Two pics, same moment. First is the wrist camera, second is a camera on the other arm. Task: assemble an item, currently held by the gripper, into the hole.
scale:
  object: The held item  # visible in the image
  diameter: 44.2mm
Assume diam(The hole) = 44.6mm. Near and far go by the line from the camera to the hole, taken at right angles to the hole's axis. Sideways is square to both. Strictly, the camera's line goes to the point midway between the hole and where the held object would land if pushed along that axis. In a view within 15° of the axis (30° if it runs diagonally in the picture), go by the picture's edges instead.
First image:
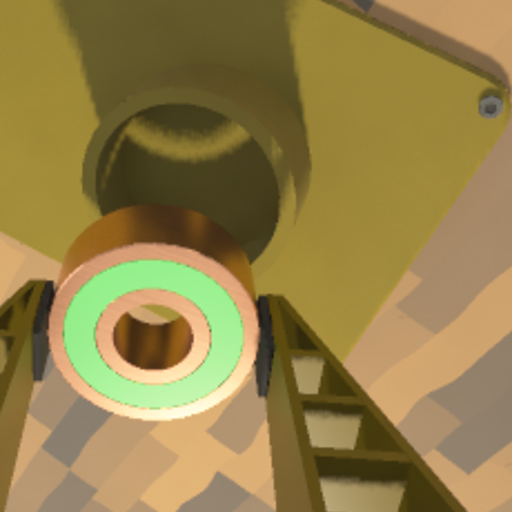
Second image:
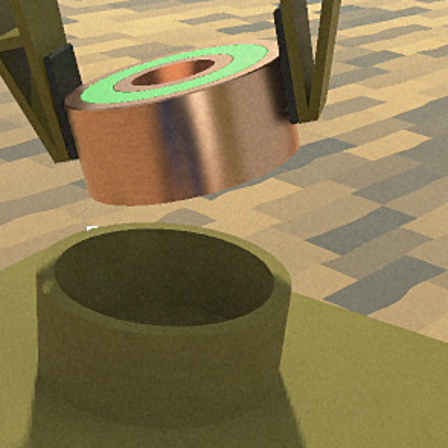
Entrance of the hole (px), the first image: (184, 197)
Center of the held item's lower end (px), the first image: (155, 292)
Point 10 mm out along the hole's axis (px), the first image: (171, 215)
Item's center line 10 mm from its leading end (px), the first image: (154, 317)
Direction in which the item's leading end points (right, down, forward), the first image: [0.06, -0.51, 0.86]
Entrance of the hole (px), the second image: (164, 272)
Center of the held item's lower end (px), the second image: (192, 164)
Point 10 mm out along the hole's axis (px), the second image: (167, 225)
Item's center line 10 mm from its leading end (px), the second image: (181, 115)
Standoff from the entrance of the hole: 16.8 mm
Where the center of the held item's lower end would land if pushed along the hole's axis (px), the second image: (186, 241)
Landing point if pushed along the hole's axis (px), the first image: (178, 259)
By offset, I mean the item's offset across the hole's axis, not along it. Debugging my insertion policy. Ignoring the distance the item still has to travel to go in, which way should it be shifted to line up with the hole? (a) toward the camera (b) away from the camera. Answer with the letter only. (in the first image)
a
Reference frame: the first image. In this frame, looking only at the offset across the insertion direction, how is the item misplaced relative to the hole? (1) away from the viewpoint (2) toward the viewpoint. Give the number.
1
